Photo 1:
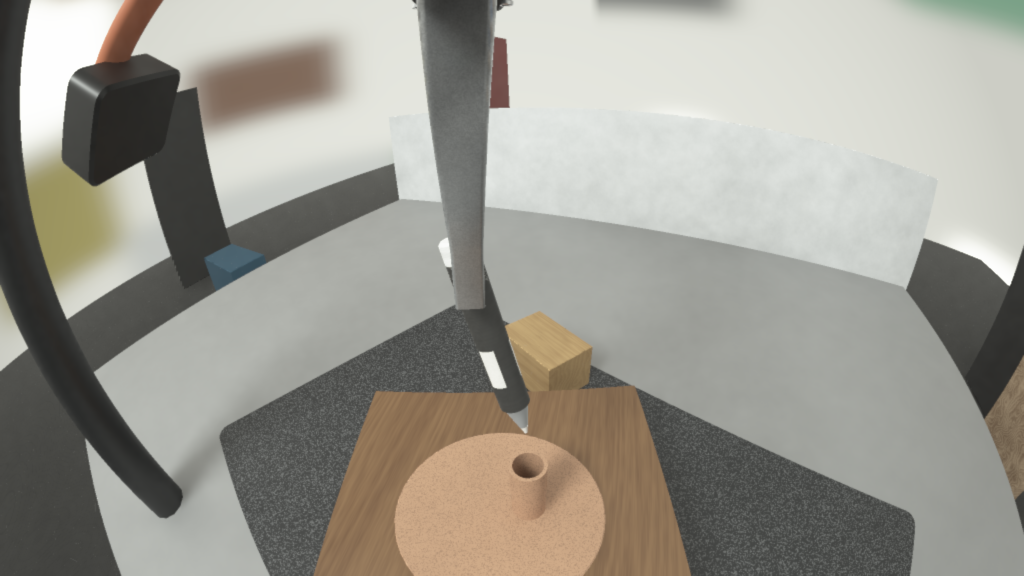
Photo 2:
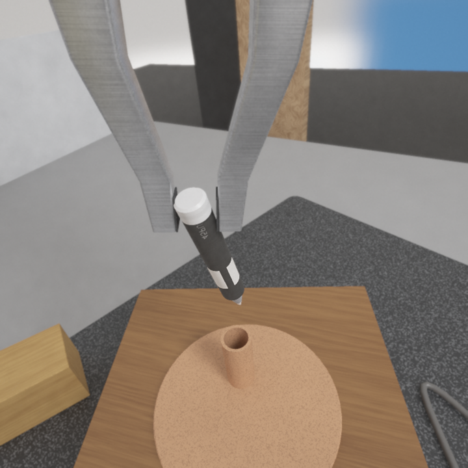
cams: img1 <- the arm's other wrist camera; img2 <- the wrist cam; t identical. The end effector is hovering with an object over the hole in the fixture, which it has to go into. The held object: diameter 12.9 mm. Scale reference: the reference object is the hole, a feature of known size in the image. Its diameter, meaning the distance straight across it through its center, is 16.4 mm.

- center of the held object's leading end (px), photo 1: [526, 432]
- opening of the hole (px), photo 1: [528, 465]
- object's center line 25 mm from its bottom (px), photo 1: [510, 389]
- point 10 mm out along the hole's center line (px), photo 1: [527, 454]
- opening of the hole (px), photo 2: [236, 338]
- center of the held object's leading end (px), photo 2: [239, 303]
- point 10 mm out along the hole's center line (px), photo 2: [234, 328]
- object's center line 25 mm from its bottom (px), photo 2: [229, 283]
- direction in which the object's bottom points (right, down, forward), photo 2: [0.22, 0.60, 0.76]
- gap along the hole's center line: 34.6 mm
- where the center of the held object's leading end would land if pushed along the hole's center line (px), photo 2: [243, 338]
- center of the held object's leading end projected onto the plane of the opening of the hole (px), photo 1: [527, 473]

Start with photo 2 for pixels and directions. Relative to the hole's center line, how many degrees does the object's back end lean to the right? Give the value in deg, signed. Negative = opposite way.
-9

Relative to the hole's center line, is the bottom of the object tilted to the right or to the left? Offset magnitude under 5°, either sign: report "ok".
right

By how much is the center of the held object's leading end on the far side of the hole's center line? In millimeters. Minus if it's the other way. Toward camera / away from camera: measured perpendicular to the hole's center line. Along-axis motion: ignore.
-1.2

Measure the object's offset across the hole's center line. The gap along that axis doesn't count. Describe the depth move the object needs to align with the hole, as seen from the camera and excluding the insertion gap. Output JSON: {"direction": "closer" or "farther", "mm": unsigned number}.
{"direction": "farther", "mm": 1.2}

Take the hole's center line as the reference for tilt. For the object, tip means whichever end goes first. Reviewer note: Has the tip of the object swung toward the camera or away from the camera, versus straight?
The tip has swung 13° away from the camera.

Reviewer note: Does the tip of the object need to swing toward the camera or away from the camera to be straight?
The tip needs to swing 13° toward the camera.

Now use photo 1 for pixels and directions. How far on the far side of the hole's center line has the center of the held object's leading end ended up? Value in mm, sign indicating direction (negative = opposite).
-5.1

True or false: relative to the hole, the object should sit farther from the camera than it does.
True
